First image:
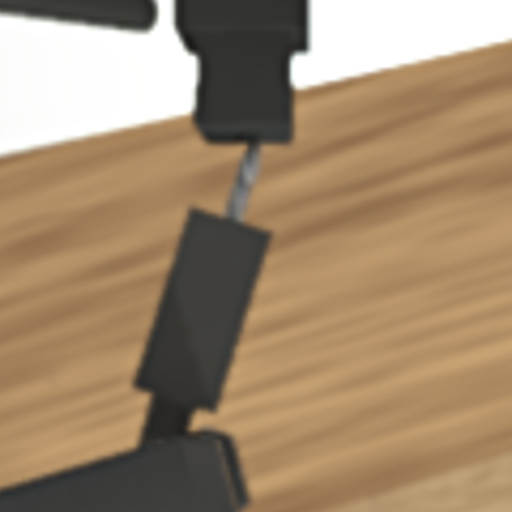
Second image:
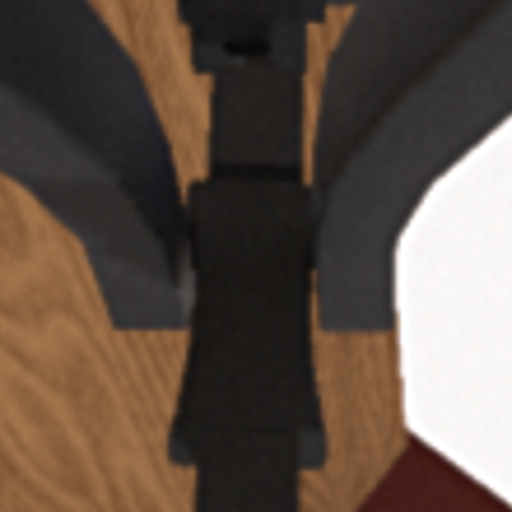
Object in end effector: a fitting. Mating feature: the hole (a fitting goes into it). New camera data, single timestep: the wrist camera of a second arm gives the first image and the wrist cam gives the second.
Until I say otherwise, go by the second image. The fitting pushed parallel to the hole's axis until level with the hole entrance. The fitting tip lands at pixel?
(257, 55)
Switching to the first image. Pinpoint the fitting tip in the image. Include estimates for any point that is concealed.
(256, 143)
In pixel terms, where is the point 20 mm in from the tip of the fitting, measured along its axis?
(171, 411)
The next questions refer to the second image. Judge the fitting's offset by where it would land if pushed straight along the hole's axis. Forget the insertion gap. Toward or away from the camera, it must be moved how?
Toward the camera
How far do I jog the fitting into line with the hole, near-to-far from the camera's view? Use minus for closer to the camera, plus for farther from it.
-1 mm
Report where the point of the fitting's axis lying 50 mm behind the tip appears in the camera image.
(246, 499)
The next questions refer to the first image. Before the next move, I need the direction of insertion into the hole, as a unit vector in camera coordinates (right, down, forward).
[-0.01, -0.97, 0.24]
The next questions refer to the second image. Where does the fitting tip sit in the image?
(257, 60)
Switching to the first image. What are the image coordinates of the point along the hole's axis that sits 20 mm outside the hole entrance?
(246, 416)
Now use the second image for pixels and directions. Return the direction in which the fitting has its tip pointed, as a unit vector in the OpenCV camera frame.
[-0.02, -0.60, 0.80]
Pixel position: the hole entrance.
(248, 47)
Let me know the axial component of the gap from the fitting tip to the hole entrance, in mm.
1 mm
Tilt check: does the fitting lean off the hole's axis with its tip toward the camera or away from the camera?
Away
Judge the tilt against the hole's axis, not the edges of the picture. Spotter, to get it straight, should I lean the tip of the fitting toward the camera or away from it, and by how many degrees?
Toward the camera, 18°
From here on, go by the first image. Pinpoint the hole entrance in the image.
(245, 137)
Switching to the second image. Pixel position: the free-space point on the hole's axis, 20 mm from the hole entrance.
(242, 255)
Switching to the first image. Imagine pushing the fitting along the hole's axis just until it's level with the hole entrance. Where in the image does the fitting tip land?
(256, 135)
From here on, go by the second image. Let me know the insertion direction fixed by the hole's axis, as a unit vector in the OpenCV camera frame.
[-0.01, -0.81, 0.58]
